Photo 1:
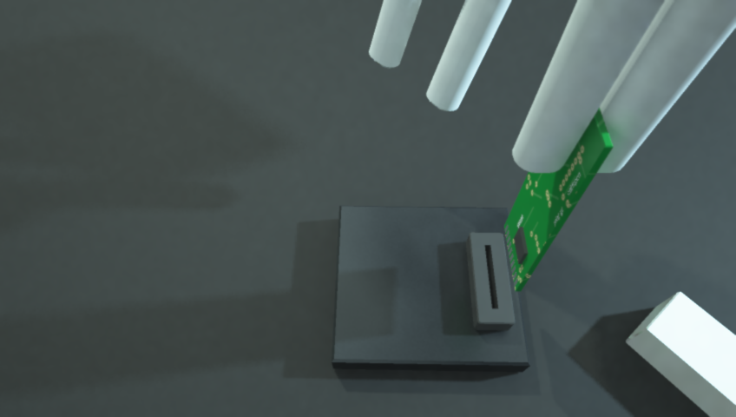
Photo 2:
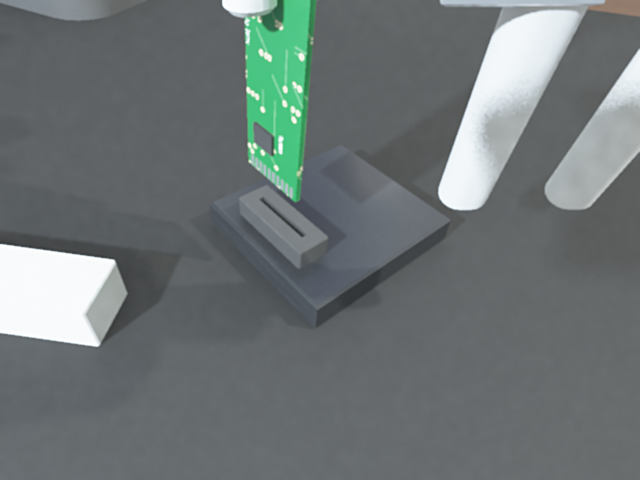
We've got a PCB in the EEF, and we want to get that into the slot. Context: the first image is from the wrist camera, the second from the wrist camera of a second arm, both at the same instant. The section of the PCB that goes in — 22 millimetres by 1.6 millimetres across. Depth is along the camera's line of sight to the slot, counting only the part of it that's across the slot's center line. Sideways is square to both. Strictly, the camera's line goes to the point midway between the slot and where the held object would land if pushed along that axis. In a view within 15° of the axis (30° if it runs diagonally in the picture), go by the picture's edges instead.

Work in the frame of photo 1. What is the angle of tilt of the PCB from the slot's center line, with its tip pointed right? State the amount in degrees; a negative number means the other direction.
1

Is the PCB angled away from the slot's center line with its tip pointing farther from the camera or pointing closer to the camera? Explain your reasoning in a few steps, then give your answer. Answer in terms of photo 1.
Tip at (511, 257)
30 mm back along its center line: (541, 202)
If it were straight, that would be at (542, 207)
The difference has a component of 4.0 px farther from the camera
At about 3.29 px/mm, that's 4.0 / 3.29 = 1.2 mm
Its tail end leans asin(1.2 / 30) = 2° that way, so its tip points closer to the camera
Final answer: Closer
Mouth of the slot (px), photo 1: (491, 275)
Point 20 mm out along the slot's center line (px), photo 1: (506, 249)
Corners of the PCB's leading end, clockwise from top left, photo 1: (503, 226), (509, 226), (520, 291), (515, 291)
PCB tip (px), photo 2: (273, 180)
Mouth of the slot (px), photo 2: (282, 216)
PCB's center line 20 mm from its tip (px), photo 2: (274, 121)
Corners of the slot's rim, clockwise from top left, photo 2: (258, 199), (263, 196), (307, 234), (302, 237)
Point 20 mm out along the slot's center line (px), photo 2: (282, 164)
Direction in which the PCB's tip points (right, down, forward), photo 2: [-0.11, 0.67, 0.73]
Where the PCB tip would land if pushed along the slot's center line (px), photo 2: (273, 218)
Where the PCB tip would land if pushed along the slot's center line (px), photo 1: (500, 277)
